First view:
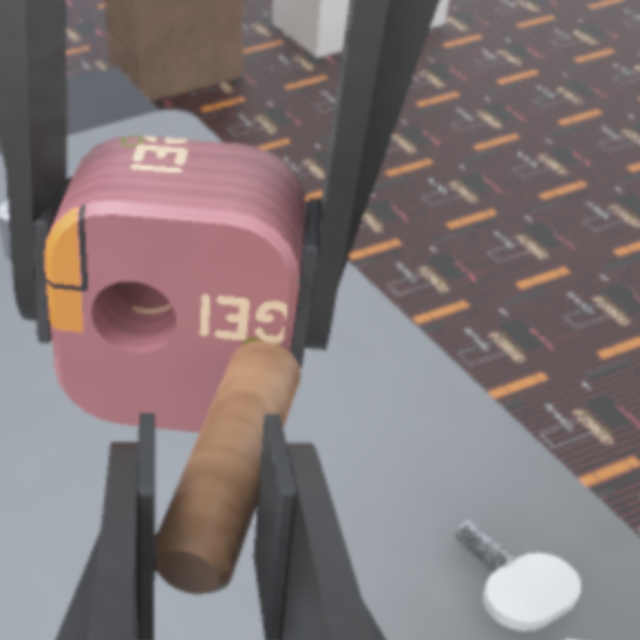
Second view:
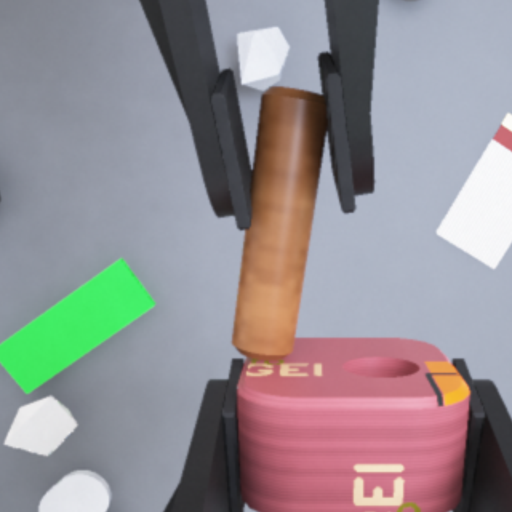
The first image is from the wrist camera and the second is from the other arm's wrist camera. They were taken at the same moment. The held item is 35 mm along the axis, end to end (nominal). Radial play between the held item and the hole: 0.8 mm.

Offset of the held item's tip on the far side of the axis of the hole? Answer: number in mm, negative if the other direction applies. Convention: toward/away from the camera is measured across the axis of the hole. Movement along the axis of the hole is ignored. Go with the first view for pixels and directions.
2.7

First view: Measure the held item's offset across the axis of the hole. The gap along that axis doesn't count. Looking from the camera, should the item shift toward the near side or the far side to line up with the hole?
Near side
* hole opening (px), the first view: [133, 317]
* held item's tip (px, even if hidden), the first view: [267, 365]
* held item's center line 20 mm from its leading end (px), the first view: [225, 475]
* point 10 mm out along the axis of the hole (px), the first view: [119, 370]
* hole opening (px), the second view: [381, 366]
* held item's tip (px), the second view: [261, 353]
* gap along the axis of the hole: 0.7 mm
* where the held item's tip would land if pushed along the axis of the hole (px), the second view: [261, 358]
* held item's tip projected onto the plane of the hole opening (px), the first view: [267, 362]
